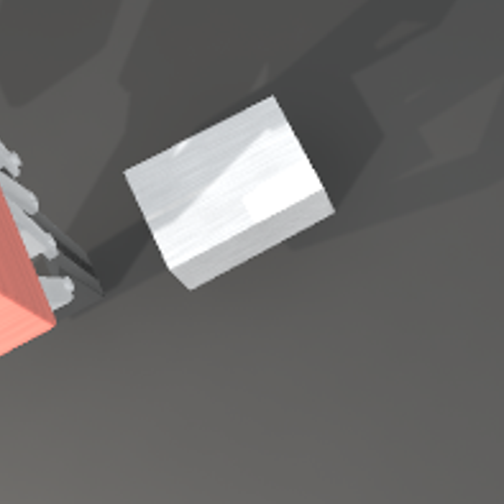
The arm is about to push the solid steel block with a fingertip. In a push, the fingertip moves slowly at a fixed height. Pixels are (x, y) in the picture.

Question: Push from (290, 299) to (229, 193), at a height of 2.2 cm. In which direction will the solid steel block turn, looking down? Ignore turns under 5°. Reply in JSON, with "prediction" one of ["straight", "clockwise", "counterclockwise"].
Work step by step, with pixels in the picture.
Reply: In the picture, it goes mostly up.
The center of mass is at (232, 192). Projected to the push's height, it's at (226, 184).
The push's line passes through the center of mass.
Pushing up, through the center of mass, slides it with almost no turn.
Answer: {"prediction": "straight"}
